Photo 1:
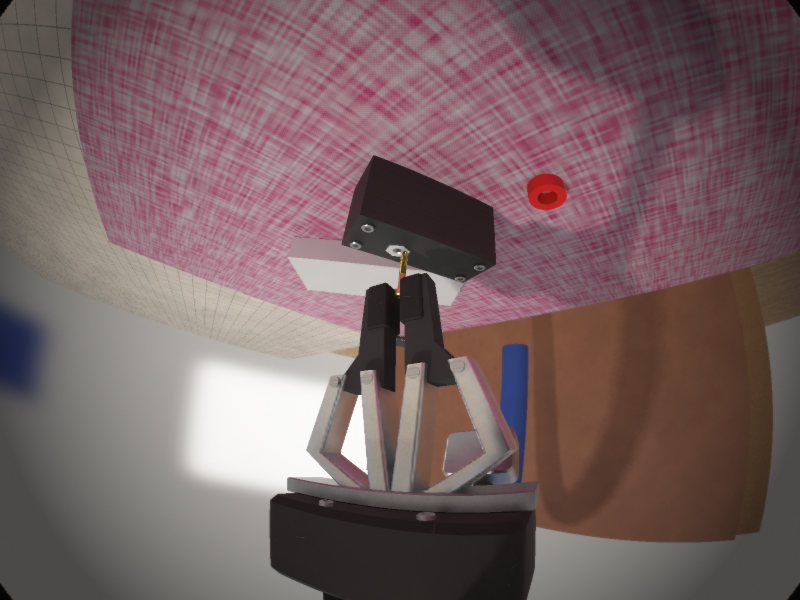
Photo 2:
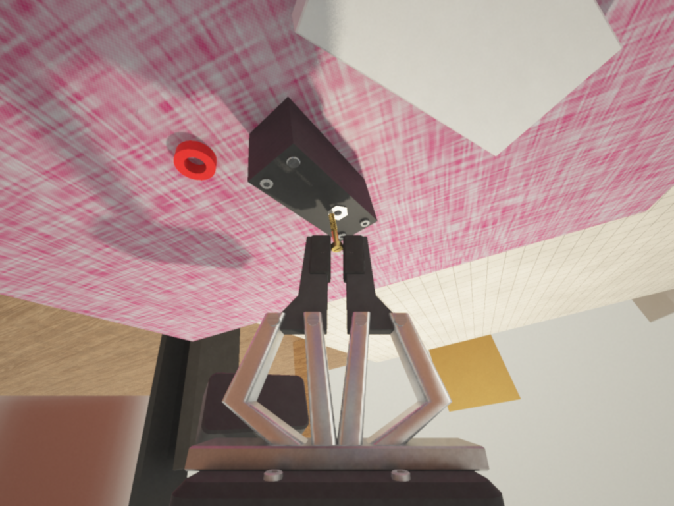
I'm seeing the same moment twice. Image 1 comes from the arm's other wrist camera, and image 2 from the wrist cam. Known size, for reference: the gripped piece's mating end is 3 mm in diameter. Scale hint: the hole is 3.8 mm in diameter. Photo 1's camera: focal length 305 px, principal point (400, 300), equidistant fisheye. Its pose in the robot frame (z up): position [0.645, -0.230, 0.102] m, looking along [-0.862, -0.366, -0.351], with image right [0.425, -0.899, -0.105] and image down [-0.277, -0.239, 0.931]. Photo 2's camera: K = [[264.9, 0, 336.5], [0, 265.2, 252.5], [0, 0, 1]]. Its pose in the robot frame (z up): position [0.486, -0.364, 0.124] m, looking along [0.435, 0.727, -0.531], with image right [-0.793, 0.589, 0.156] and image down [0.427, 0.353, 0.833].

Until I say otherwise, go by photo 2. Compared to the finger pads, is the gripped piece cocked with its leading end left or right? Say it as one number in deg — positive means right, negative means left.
-8
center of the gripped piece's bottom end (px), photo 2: (331, 214)
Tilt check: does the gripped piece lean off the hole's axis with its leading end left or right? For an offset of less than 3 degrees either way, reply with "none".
none
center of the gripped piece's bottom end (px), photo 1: (404, 252)
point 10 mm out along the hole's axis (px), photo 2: (341, 228)
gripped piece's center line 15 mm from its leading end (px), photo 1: (401, 283)
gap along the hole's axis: 1 mm
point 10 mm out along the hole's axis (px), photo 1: (395, 271)
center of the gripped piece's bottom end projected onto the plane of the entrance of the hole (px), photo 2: (331, 213)
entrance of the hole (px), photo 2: (337, 213)
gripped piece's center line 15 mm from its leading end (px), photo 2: (335, 239)
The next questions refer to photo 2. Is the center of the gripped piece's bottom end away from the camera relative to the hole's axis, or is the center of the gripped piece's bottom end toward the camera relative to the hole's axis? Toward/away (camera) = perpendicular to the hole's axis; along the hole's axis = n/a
toward
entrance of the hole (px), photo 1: (397, 251)
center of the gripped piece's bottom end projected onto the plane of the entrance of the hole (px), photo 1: (404, 250)
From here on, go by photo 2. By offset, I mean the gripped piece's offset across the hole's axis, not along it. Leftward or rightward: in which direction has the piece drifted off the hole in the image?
Leftward
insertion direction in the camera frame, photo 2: [-0.16, -0.83, 0.53]
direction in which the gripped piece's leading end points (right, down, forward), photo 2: [-0.14, -0.84, 0.53]
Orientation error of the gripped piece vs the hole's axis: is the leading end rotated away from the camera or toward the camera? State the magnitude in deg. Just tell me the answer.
0 degrees
